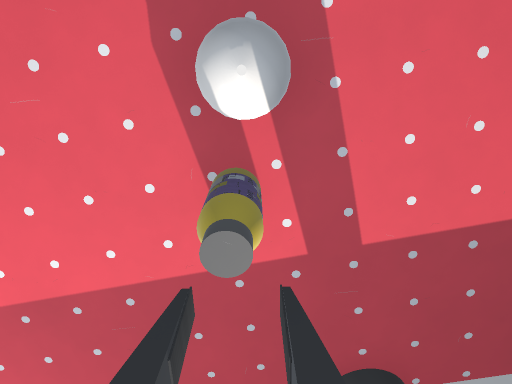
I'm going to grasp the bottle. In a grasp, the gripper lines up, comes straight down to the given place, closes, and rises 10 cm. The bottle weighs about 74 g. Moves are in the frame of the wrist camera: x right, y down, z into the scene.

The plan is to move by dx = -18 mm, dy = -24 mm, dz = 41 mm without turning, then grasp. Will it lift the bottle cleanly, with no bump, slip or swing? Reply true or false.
false

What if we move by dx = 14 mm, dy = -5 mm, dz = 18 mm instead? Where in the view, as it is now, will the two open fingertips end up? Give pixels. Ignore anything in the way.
(228, 279) and (304, 277)

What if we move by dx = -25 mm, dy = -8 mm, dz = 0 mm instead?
(138, 282) and (225, 280)

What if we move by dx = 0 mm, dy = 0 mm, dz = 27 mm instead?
(203, 283) and (276, 281)

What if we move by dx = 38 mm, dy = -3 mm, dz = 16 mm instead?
(275, 284) and (352, 283)

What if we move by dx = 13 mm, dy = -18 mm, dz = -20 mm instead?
(215, 272) and (316, 270)

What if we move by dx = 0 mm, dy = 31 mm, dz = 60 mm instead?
(212, 315) and (272, 314)

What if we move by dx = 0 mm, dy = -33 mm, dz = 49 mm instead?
(209, 218) and (273, 217)
